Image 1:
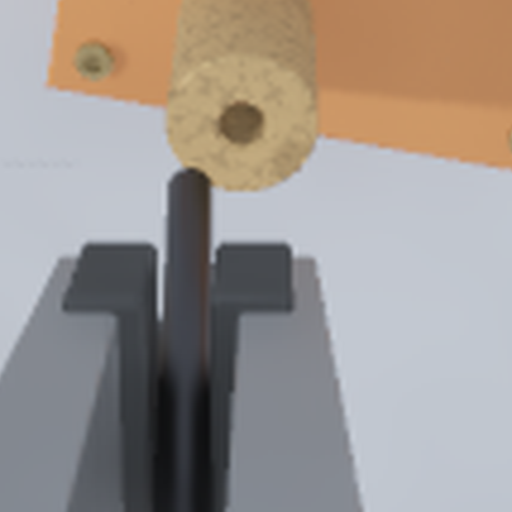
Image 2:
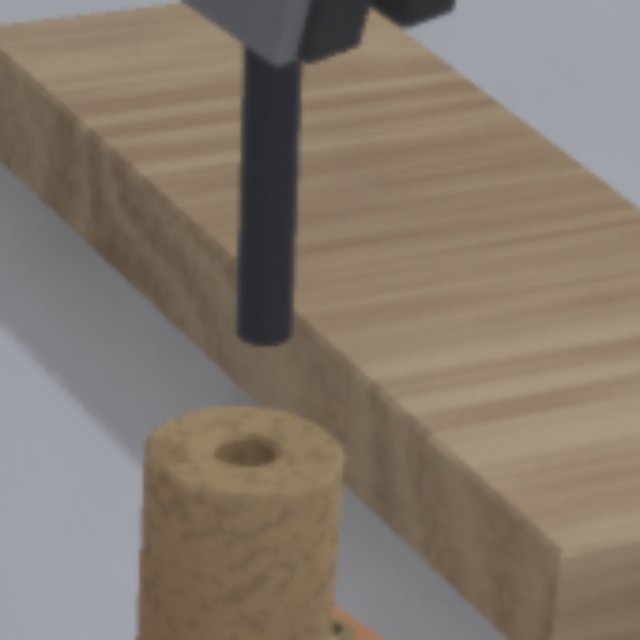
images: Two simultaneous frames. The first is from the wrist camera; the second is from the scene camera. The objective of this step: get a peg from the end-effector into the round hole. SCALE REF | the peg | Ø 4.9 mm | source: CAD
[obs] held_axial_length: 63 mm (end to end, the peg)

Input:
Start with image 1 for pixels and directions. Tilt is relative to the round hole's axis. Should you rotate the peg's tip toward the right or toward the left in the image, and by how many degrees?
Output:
Toward the right, 2°

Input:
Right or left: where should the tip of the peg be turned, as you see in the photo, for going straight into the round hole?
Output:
right

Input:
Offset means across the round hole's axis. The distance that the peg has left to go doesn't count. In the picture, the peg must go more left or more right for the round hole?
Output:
More right

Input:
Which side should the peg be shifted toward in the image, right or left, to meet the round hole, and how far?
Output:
Right, 5 mm

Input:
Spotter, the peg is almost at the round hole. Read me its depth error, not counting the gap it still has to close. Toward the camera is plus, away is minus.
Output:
-4 mm

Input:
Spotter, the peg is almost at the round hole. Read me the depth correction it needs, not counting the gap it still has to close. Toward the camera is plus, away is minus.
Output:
+4 mm
